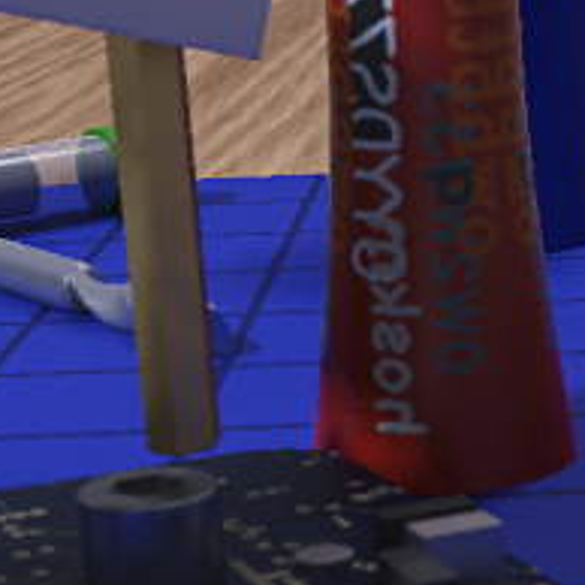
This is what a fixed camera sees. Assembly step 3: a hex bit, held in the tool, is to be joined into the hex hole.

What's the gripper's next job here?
Tilt the hex bit's top 3° towards the camera, pivoting on its tip. Roll it 3° clockwise, as seen from its top. Shift the hex bit 3.5 mm left and 3.9 mm towards the camera. Then slide it straight in.
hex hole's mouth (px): x=148, y=485
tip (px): x=185, y=448
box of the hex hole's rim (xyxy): [108, 474, 186, 497]
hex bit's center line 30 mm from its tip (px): x=151, y=116
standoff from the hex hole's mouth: 2.0 mm
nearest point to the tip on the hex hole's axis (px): x=146, y=463
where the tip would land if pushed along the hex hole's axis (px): x=186, y=470
